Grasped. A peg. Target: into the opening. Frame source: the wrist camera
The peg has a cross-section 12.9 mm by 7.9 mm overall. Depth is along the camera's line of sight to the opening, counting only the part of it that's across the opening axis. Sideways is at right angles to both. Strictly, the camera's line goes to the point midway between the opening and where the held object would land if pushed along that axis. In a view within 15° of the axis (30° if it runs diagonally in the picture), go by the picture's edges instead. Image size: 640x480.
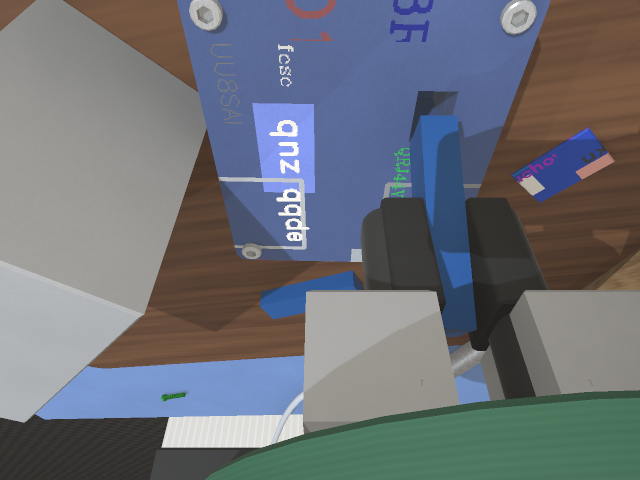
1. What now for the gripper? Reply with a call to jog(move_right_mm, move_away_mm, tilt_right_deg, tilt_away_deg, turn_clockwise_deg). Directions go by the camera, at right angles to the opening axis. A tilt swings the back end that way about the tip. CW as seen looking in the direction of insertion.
jog(0.8, -0.6, 8, -20, 0)

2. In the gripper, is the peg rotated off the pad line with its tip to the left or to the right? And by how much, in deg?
Right, 1 degree

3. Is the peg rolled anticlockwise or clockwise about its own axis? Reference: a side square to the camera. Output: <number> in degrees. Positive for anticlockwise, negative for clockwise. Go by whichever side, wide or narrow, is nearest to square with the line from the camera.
-15

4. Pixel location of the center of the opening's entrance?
(432, 118)

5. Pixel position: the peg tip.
(431, 132)

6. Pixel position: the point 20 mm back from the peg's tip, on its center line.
(437, 212)

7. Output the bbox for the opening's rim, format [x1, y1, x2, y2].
[408, 91, 458, 143]

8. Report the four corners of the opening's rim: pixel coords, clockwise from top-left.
(418, 91), (458, 91), (444, 143), (408, 142)

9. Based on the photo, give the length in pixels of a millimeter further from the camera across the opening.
3.5

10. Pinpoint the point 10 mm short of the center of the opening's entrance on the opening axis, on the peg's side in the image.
(438, 144)

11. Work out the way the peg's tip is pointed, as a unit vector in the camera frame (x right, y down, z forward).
[0.02, -0.95, 0.32]

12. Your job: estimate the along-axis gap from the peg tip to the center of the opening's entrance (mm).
4.3 mm

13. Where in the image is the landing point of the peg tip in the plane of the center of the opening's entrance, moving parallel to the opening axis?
(429, 121)

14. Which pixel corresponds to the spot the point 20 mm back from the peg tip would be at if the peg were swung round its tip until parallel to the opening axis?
(446, 191)
